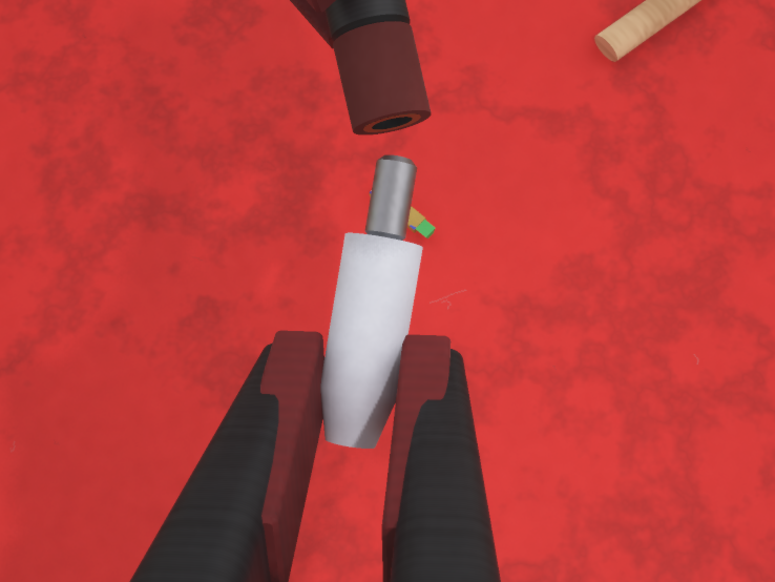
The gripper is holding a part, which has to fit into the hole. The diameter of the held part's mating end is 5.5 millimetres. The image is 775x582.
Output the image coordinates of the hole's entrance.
[392, 123]
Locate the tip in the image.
[397, 158]
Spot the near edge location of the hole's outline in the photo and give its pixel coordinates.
[391, 118]
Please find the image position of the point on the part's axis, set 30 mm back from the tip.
[360, 381]
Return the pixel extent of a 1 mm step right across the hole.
7.2
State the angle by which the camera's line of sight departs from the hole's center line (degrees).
78 degrees
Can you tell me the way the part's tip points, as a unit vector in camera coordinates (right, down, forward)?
[0.17, -0.99, -0.04]
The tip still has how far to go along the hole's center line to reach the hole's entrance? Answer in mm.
6 mm
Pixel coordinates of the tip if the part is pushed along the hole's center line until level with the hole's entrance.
[387, 113]
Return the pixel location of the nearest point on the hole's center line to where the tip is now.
[401, 165]
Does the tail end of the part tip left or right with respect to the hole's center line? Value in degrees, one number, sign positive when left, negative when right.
23
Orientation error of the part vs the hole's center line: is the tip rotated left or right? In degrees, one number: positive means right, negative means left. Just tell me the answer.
23
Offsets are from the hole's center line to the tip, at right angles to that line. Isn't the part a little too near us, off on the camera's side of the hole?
Yes
